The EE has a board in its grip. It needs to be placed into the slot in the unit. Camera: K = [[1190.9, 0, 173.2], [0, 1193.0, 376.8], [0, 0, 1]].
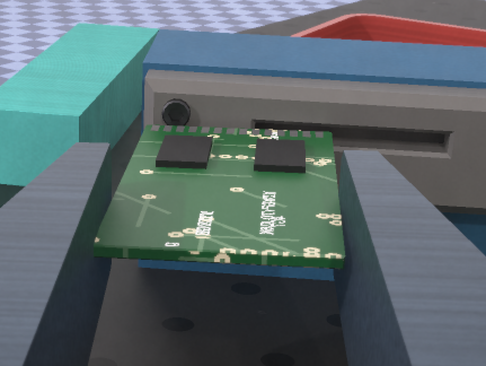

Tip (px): (238, 132)
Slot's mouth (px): (351, 138)
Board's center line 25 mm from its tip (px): (230, 177)
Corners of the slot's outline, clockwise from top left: (255, 123), (450, 135), (447, 154), (253, 142)
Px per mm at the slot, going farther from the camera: 6.1
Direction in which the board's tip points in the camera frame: [0.09, -0.43, 0.90]
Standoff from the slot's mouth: 2 mm
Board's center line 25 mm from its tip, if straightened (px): (230, 182)
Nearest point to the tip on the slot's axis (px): (351, 142)
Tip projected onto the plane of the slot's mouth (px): (238, 129)
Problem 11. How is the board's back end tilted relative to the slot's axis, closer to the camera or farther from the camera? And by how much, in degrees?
2° closer
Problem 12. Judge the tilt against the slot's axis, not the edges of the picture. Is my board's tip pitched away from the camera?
Yes.
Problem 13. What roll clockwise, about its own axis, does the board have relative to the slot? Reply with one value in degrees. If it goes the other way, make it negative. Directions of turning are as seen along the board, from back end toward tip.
-1
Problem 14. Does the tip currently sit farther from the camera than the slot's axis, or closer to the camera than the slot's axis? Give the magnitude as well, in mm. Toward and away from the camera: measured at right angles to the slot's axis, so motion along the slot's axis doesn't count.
1 mm closer
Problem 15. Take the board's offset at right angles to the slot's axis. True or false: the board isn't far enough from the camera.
True
